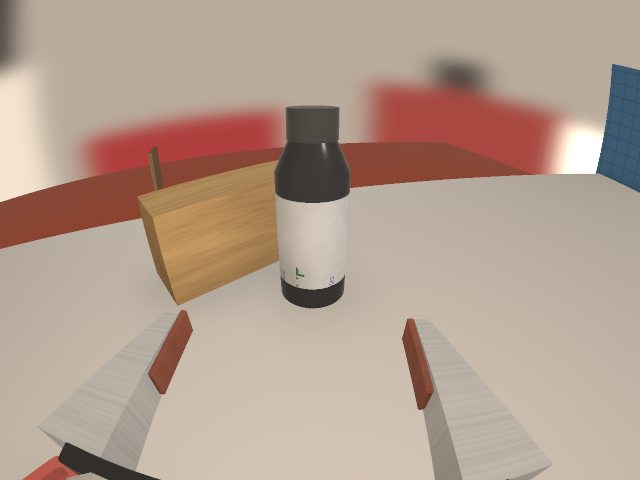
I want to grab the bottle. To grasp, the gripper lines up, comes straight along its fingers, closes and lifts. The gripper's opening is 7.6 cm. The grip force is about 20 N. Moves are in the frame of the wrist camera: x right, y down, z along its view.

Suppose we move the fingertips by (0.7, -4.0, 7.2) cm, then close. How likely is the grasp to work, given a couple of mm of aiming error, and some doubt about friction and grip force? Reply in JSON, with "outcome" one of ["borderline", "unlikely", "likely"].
{"outcome": "likely"}

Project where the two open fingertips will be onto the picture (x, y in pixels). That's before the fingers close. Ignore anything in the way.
(251, 220) and (383, 222)

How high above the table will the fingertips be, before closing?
5.2 cm

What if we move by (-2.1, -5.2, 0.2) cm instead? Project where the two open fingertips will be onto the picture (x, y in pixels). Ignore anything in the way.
(145, 179) and (344, 175)

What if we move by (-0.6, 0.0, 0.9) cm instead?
(187, 313) and (382, 321)
